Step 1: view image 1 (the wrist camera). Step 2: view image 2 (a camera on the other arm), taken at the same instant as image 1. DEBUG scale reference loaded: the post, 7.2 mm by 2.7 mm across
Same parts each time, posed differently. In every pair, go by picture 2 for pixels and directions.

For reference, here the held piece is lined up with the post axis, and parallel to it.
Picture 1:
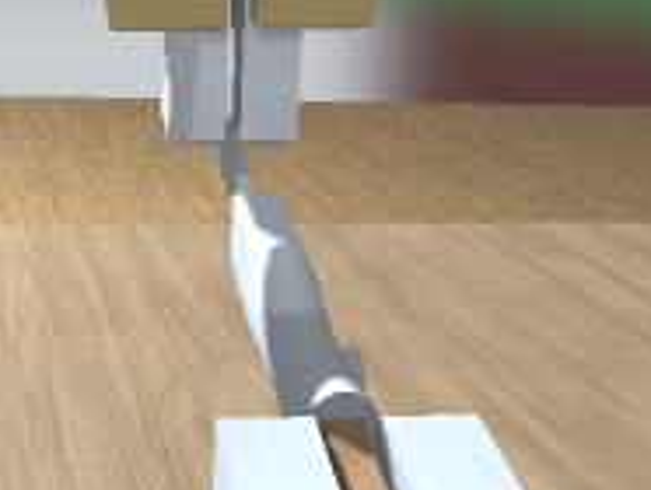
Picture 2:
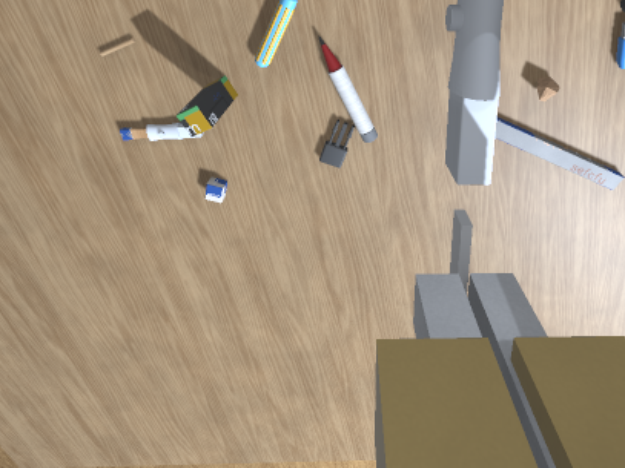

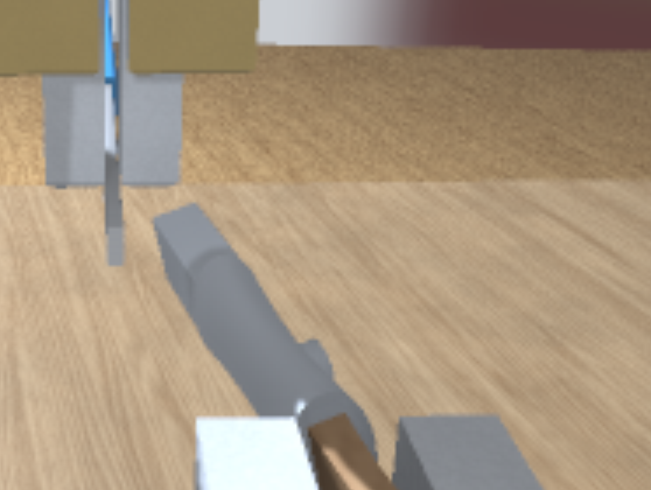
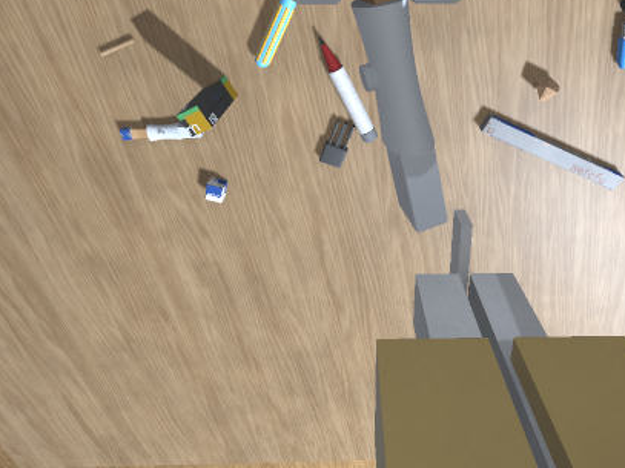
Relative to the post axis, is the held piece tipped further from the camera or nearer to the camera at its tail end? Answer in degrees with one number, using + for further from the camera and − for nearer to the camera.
-9
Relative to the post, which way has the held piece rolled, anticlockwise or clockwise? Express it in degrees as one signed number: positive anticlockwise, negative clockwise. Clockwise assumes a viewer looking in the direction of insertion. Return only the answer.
+13
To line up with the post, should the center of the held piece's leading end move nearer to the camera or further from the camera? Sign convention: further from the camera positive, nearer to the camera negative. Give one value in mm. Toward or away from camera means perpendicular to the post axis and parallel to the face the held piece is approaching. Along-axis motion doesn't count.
+5.1
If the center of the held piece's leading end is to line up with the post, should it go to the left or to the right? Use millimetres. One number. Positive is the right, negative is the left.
+9.4
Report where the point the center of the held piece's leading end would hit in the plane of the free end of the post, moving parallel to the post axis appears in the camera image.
[422, 223]
